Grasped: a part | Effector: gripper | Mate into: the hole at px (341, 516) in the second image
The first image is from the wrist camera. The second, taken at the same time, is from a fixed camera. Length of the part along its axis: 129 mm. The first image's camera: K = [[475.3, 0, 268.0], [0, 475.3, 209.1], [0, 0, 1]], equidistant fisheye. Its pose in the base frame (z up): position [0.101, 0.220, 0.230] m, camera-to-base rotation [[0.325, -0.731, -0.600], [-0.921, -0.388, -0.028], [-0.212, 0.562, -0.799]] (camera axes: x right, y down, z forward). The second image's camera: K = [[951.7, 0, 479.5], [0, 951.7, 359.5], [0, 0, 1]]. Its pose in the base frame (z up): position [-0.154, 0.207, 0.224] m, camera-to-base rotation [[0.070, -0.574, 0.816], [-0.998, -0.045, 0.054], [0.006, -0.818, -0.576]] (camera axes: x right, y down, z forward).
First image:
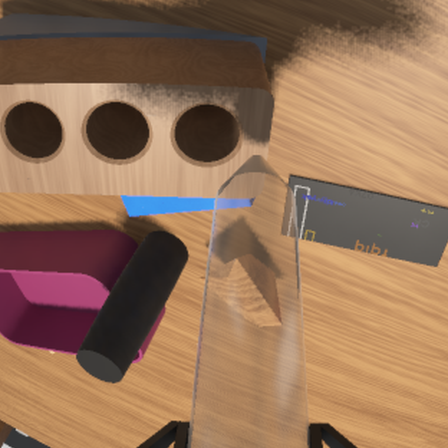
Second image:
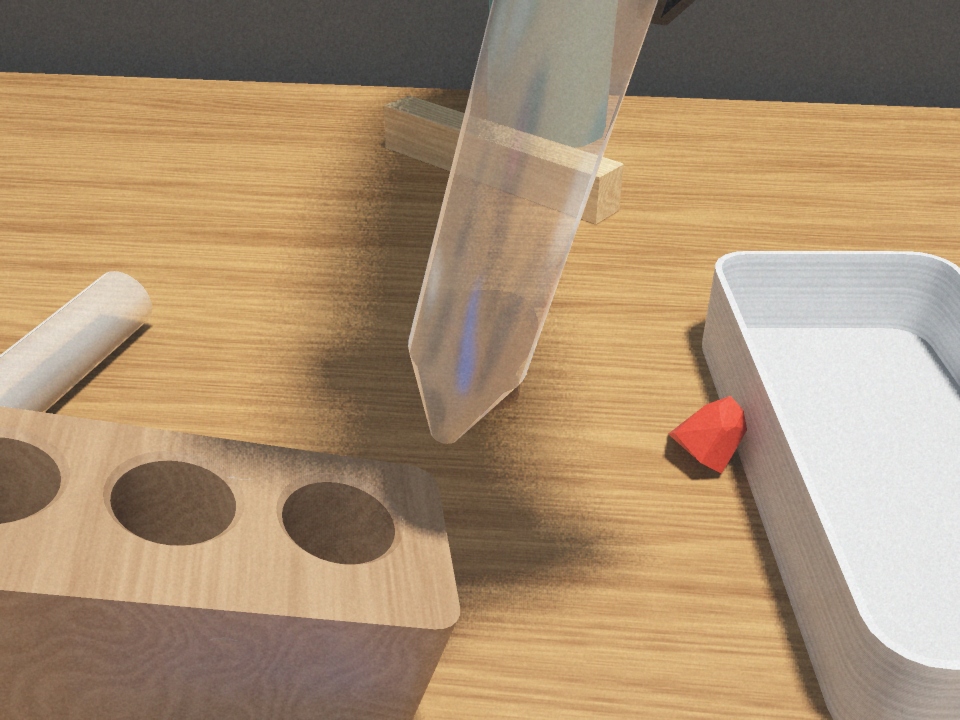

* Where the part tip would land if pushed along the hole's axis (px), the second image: (413, 514)
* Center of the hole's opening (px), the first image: (207, 136)
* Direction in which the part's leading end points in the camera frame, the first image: [0.00, -0.66, 0.75]
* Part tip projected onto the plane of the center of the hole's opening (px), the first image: (251, 129)
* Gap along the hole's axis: 25 mm
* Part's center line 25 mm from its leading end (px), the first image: (255, 208)
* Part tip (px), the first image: (256, 162)
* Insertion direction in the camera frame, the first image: [-0.10, -0.60, 0.79]
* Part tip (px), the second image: (444, 433)
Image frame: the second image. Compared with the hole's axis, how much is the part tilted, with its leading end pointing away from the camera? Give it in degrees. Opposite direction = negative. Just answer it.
6
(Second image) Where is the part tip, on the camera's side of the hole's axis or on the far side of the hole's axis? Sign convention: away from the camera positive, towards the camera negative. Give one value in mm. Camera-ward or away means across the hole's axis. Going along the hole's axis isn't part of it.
9
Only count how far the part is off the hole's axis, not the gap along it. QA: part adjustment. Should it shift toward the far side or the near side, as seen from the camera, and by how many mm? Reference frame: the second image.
Near side, 9 mm
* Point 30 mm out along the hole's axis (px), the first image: (206, 176)
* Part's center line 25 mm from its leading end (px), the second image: (470, 347)
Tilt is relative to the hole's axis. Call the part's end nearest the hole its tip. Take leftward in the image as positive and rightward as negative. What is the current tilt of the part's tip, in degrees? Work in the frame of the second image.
-4°
